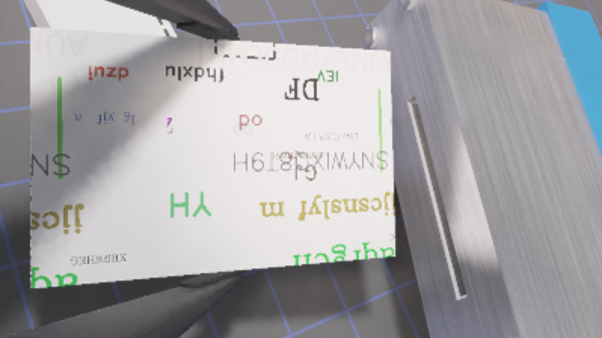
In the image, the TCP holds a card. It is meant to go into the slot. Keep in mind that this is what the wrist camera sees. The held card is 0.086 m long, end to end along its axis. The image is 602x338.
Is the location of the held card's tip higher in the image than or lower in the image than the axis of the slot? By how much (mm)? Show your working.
Tip at (392, 152), slot at (434, 191)
Gap along the axis ≈ 11.4 mm
Pushed straight in, it lands at (426, 155)
Its miss has a component of 35.9 px toward the top of the picture
Scale that way ≈ 3.71 px/mm
Offset = 35.9 / 3.71 = 9.7 mm
=> 9.7 mm higher
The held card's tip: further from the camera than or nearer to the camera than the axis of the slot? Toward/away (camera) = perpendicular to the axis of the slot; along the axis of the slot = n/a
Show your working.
Tip at (392, 152), slot at (434, 191)
Gap along the axis ≈ 11.4 mm
Pushed straight in, it lands at (426, 155)
Its miss has a component of 10.5 px further from the camera
Scale that way ≈ 2.38 px/mm
Offset = 10.5 / 2.38 = 4.4 mm
=> Further
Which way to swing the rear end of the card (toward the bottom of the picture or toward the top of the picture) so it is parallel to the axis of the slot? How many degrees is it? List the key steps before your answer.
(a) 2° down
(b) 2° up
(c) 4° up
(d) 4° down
Tip at (392, 152)
50 mm back along its center line: (203, 154)
If it were straight, that would be at (210, 140)
The difference has a component of 14.4 px toward the bottom of the picture
At about 4.4 px/mm, that's 14.4 / 4.4 = 3.3 mm
Its rear end leans asin(3.3 / 50) = 4° that way, so its tip points toward the top of the picture
=> c
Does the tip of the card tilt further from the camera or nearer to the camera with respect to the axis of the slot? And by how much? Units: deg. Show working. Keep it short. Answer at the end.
If it were straight, the card would be seen about 54° from end-on
It's seen about 60° from end-on
Its rear end leans 60 - 54 = 6° further from the camera, so its tip points nearer to the camera
=> 6° nearer
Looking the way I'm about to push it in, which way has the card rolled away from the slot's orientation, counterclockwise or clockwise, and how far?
Clockwise, 23°.
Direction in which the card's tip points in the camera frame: [0.91, 0.00, 0.42]
